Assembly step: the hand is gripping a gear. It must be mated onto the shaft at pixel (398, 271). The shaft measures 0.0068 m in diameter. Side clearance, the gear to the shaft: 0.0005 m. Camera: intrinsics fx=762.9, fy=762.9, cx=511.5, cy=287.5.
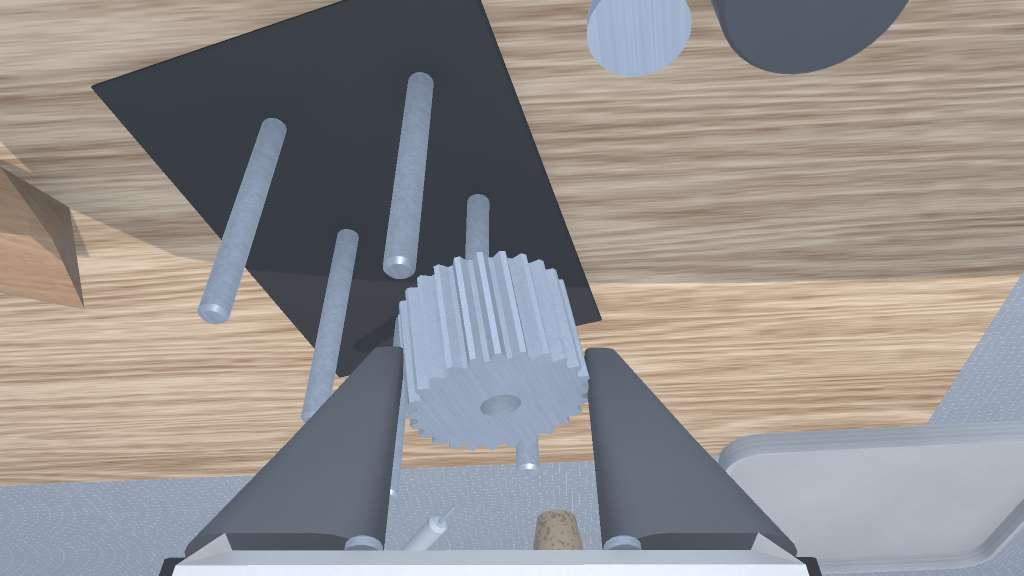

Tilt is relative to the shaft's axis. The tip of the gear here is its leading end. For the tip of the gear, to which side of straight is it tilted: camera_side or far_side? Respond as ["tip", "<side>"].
["tip", "camera_side"]
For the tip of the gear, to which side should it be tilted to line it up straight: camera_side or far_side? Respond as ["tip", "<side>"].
["tip", "far_side"]
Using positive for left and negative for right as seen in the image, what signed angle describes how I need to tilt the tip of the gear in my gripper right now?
-9°
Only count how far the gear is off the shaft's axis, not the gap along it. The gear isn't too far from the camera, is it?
Yes, it is.
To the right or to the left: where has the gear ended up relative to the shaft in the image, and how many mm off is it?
To the right, 17.9 mm
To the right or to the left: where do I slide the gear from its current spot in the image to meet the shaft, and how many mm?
To the left, 17.9 mm
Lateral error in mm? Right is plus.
17.9 mm
